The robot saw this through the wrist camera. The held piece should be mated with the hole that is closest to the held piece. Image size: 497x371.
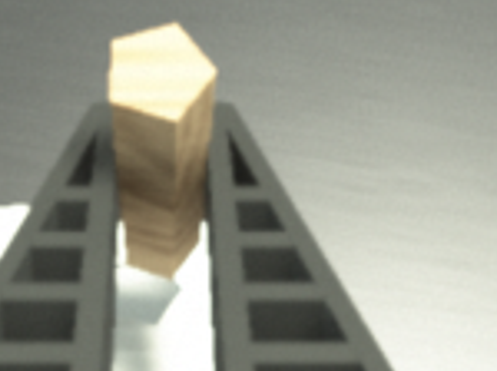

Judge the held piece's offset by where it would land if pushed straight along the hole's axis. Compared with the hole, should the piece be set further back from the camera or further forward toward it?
Further forward

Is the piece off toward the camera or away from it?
away

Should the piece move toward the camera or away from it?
toward

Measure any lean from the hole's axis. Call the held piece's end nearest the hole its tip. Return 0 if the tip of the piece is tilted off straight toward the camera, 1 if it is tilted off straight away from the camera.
1

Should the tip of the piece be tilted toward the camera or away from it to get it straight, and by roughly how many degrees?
Toward the camera, 3°

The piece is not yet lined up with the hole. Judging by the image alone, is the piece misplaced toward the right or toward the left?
Toward the right

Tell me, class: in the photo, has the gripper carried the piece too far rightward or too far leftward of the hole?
It has carried it too far rightward.
